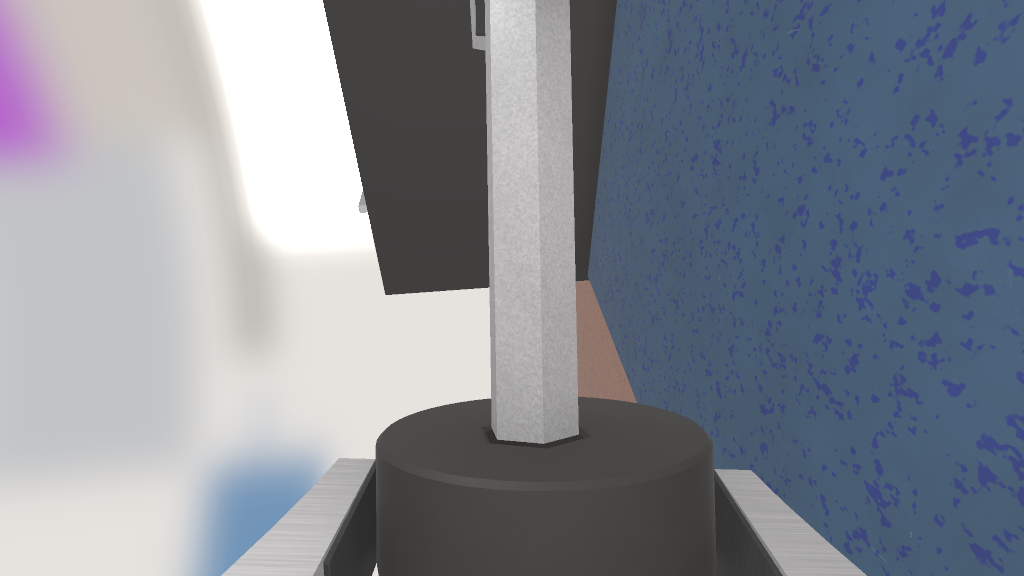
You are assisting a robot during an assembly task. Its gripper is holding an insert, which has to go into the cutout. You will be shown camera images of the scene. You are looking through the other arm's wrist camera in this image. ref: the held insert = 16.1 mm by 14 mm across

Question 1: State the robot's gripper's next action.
It's lined up and straight, so slide it straight in.
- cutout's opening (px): (533, 431)
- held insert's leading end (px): (533, 430)
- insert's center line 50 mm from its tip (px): (528, 148)
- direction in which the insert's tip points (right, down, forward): [0.02, 1.00, -0.03]
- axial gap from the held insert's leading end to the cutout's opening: 0.1 mm
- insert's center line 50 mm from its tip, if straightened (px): (528, 148)
